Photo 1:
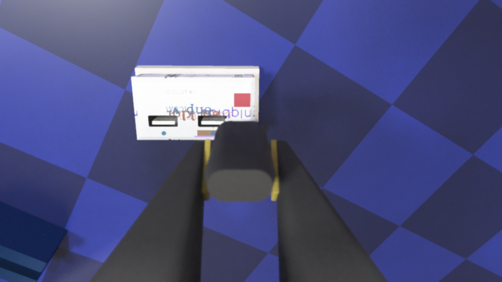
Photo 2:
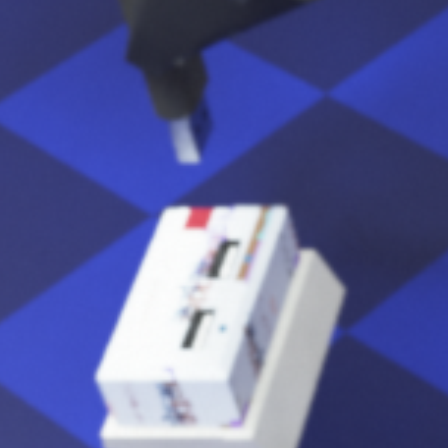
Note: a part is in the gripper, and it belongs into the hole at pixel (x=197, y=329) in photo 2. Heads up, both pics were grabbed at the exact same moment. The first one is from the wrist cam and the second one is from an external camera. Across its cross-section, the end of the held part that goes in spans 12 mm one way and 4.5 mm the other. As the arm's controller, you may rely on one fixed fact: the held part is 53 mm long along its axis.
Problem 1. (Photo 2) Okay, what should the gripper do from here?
Shift the part 11.7 mm left and 32.0 mm to the near side. Then push it straight in.

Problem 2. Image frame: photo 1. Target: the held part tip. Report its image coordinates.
(241, 124)

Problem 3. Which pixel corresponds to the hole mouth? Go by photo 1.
(163, 121)

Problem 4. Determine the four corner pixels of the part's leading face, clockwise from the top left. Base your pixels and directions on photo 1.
(225, 118), (257, 118), (257, 130), (225, 129)

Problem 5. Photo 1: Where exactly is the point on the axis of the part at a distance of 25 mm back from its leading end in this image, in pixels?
(240, 145)

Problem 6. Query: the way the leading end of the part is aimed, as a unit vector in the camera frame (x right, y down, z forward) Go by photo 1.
[-0.02, -0.31, 0.95]

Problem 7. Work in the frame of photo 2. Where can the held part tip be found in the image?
(197, 144)

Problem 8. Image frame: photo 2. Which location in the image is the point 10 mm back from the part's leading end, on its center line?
(185, 105)

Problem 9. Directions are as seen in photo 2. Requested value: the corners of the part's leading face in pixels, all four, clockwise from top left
(194, 126), (215, 125), (199, 162), (179, 163)

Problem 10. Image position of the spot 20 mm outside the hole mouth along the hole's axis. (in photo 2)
(171, 253)

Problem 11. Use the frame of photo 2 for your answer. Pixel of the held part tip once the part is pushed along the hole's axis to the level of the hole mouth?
(221, 220)

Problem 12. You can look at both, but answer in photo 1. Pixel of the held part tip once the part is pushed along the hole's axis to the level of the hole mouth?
(241, 112)
